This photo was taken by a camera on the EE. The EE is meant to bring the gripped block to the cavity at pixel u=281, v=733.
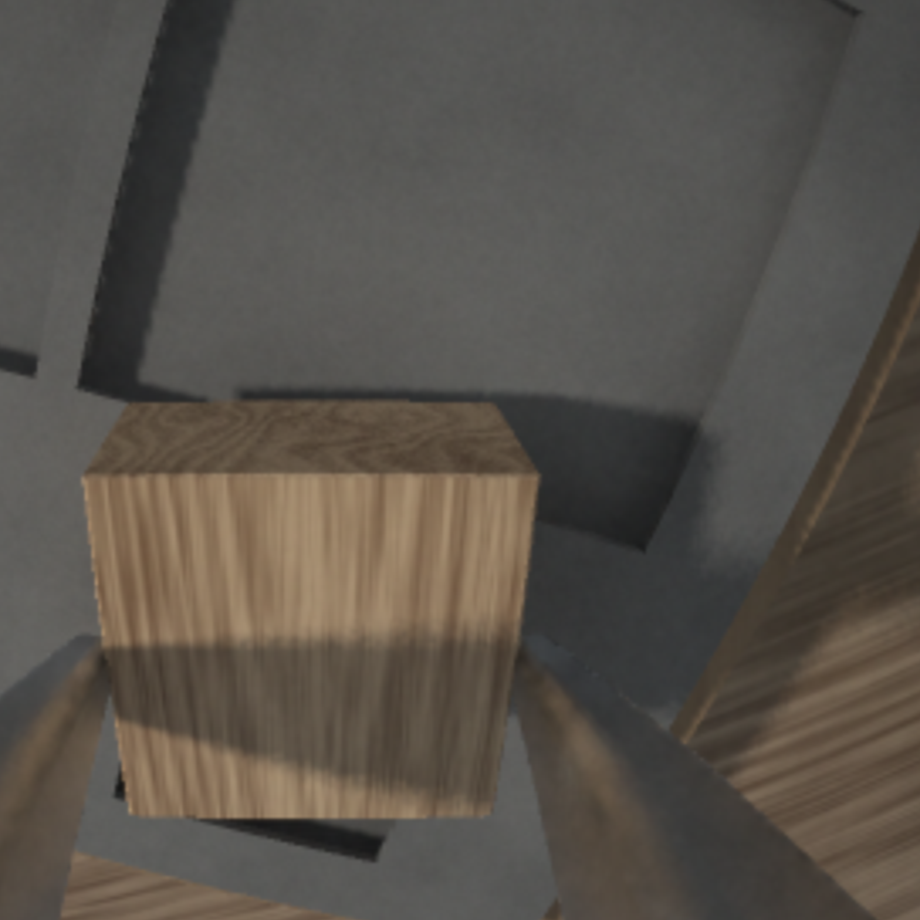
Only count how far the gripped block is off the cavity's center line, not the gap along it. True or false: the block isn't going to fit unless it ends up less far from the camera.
False
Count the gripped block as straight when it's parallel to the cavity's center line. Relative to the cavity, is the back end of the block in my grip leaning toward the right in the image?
Yes
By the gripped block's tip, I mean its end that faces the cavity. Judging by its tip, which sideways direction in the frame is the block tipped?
Left
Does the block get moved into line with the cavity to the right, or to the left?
left
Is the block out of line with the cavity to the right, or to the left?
right
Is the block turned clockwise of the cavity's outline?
No.
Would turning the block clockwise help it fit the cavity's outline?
Yes.
